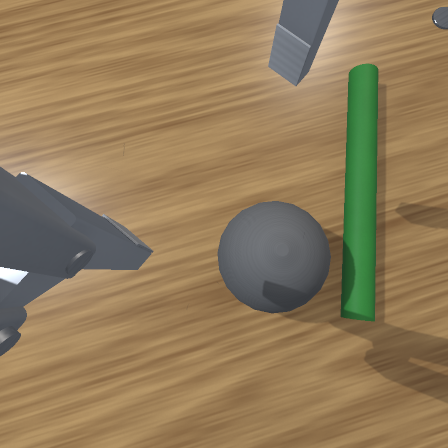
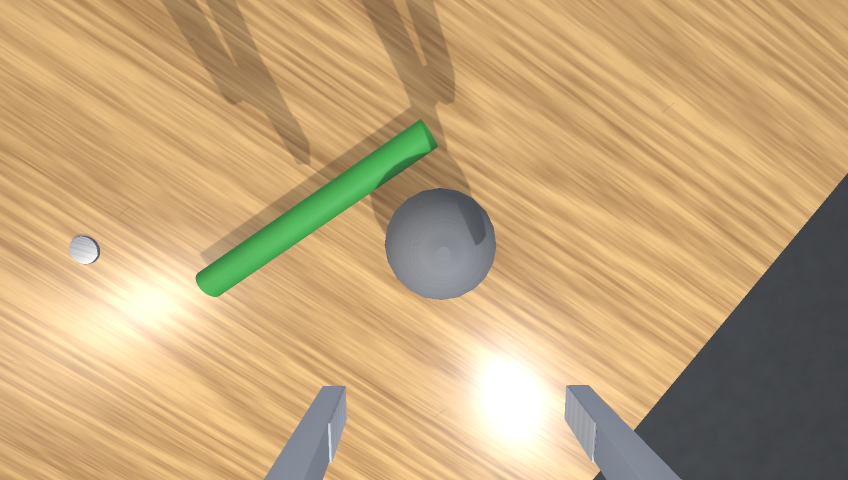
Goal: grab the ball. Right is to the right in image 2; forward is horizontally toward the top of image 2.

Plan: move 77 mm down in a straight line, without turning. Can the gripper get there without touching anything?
Yes.
